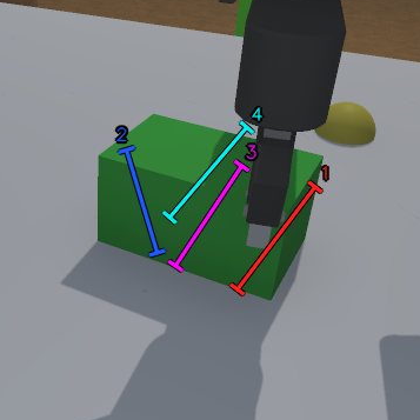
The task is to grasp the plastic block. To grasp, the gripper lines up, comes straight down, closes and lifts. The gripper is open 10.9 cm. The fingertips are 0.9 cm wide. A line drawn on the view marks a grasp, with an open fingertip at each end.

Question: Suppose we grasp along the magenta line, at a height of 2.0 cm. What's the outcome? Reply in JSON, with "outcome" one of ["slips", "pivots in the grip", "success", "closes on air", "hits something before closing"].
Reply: {"outcome": "success"}
